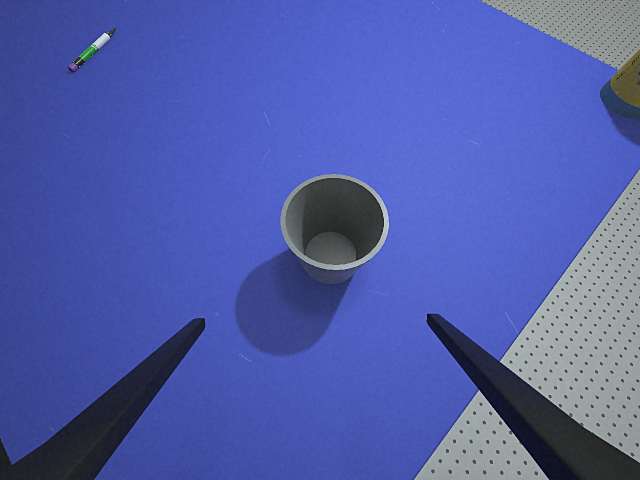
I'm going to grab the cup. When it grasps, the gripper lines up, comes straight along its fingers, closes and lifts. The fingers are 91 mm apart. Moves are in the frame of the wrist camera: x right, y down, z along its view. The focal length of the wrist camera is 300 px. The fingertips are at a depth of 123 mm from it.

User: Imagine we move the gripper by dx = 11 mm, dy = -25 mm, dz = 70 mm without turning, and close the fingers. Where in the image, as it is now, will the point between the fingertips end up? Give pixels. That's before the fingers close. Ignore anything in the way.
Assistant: (335, 251)

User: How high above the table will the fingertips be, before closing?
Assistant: 86 mm

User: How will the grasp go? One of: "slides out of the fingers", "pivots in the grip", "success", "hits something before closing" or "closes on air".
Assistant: closes on air
